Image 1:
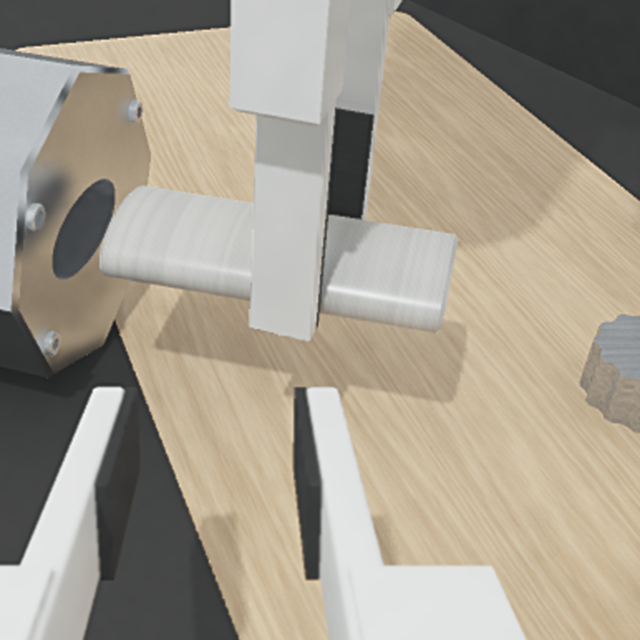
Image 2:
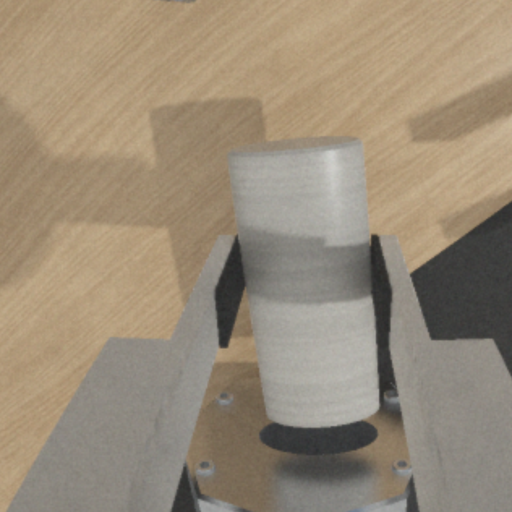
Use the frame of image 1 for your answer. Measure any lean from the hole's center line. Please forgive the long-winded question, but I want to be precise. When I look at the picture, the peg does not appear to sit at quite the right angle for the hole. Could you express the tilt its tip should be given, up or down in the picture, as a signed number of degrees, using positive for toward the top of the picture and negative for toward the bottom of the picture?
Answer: +2°
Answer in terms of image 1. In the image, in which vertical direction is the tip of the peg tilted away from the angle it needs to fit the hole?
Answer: Down
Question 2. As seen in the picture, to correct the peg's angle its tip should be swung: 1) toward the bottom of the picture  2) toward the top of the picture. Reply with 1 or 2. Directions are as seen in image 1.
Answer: 2
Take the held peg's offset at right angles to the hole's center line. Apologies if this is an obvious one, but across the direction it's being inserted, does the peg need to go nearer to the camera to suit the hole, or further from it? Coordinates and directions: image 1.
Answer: further
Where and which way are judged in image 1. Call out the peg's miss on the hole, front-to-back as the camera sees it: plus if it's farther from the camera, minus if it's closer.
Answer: -3 mm
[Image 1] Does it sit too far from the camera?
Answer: No.
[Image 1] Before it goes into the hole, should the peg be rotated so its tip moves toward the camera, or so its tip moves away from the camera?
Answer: It should be rotated so its tip moves away from the camera.
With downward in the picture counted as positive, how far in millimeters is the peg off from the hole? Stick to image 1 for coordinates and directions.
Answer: -2 mm
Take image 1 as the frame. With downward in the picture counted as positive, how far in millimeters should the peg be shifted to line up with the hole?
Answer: +2 mm
